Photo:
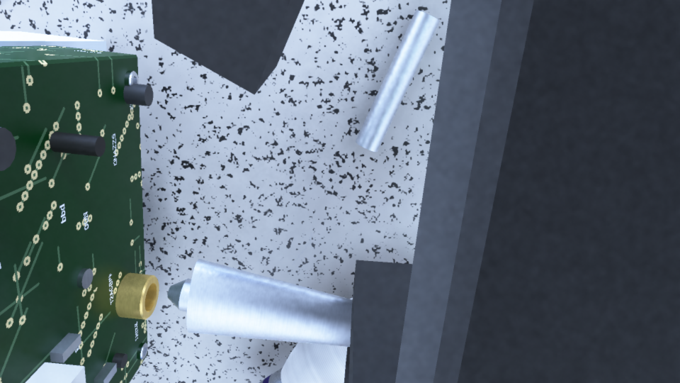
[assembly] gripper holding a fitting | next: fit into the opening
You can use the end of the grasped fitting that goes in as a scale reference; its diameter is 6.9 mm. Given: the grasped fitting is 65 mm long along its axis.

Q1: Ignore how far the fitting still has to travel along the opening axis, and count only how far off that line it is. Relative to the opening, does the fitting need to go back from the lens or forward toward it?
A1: Back from the lens, 18.6 mm.

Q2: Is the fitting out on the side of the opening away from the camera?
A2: No

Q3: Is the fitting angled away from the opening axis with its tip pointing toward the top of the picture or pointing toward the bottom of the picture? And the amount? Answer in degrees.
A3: up, 4 deg

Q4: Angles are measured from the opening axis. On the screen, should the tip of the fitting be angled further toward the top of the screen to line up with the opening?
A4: No
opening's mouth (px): [151, 297]
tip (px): [170, 291]
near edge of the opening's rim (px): [145, 296]
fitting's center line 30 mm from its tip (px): [307, 316]
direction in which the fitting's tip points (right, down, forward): [-0.98, -0.18, -0.03]
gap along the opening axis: 10.5 mm
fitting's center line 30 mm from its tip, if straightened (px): [308, 306]
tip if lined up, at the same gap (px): [192, 301]
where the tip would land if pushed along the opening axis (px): [121, 286]
